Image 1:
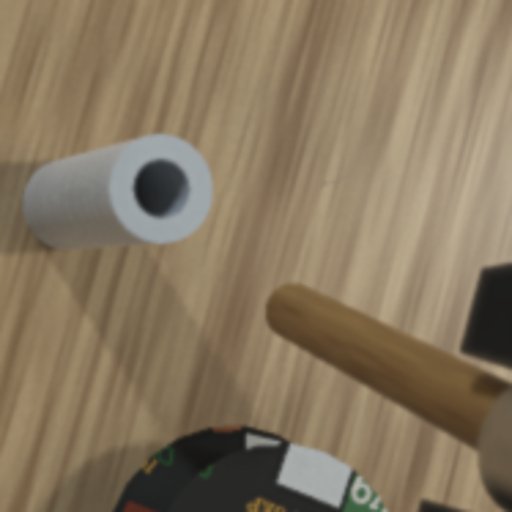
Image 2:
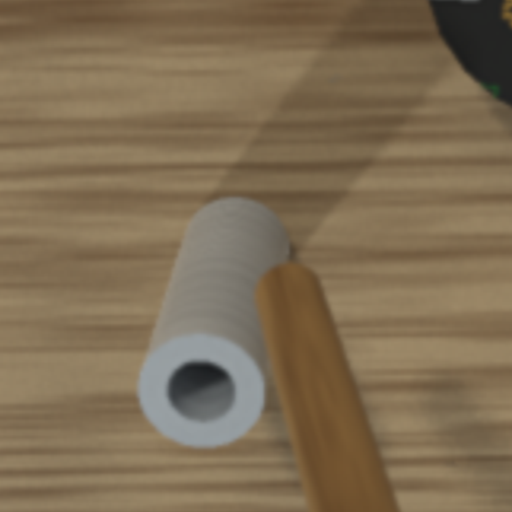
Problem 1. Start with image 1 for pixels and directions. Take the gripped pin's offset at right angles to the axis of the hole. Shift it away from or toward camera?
Toward
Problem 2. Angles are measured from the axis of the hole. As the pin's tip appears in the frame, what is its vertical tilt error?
Tip tilted up
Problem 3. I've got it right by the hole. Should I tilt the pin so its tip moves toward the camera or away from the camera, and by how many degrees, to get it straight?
Tip toward the camera, 4°
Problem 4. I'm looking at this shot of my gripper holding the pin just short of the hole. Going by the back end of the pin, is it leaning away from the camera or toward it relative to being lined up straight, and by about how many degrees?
Toward the camera, 4°
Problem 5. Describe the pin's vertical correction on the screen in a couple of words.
Move it up
